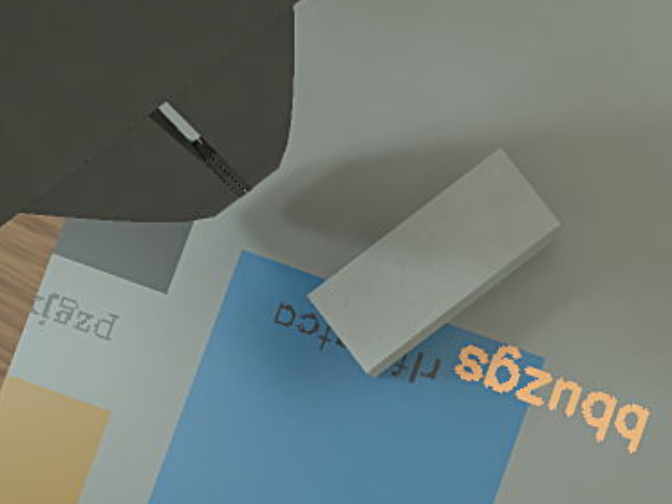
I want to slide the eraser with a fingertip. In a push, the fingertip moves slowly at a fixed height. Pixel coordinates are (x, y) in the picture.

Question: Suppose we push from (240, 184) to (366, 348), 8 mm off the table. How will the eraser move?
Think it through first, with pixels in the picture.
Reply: In the picture, it goes mostly down.
The center of mass is at (435, 265).
The push's line passes left of the center of mass.
Pushing down, left of the center of mass, turns it counterclockwise.
Answer: It slides, and turns counterclockwise by about 30° (seen from above).
